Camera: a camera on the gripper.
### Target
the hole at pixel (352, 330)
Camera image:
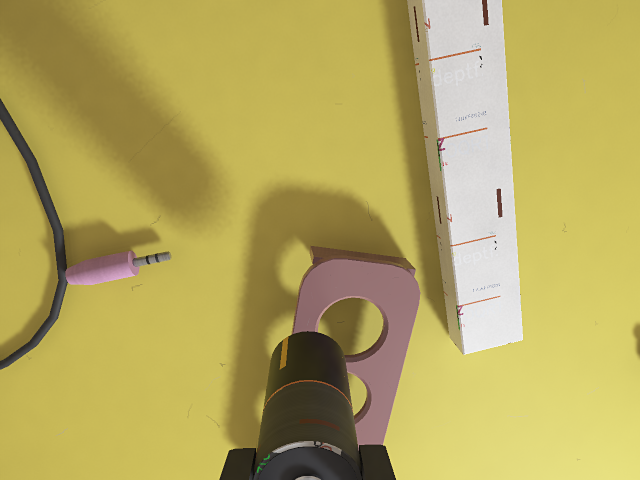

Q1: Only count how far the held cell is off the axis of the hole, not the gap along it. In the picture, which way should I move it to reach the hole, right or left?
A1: right

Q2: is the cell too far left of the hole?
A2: yes

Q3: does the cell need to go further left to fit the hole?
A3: no

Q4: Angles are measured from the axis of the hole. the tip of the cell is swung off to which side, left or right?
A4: right
